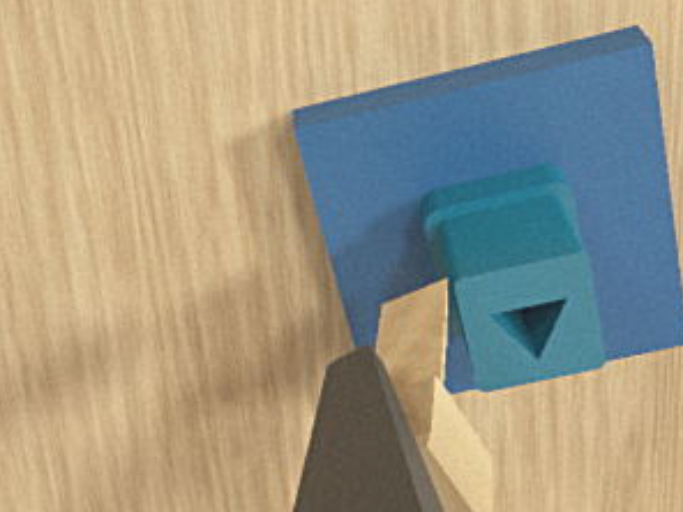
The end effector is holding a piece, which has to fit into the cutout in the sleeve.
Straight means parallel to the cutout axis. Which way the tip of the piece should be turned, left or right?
It should be turned to the left.
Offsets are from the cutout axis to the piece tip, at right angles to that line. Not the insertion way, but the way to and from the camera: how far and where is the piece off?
9.6 mm too close to the camera
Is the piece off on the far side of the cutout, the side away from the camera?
No
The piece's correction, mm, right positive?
13.6 mm
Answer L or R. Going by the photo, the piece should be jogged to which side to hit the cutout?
R
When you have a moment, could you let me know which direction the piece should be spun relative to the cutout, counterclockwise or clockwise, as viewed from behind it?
Clockwise
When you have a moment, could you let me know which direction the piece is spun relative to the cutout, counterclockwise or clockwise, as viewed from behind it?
Counterclockwise
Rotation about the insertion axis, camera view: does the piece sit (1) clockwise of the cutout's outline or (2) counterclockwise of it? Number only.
2
